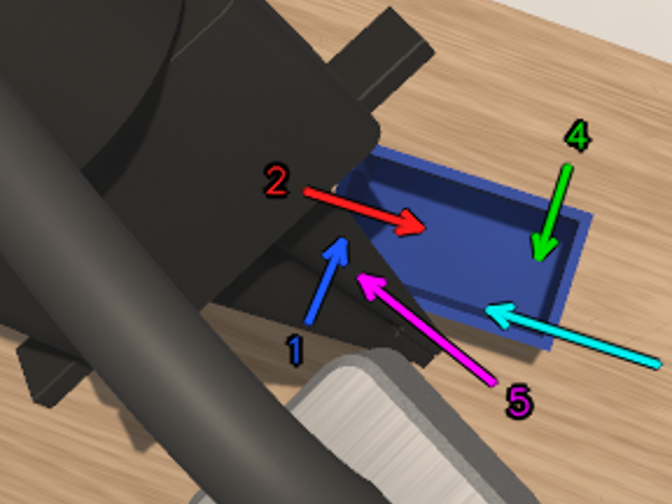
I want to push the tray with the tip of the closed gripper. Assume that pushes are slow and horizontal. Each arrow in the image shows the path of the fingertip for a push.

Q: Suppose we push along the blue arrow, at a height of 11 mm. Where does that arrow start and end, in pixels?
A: From (308, 321) to (342, 242)

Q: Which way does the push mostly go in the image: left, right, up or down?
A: up

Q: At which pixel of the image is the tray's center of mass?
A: (456, 243)

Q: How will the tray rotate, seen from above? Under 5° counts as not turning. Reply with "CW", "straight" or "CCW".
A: CW
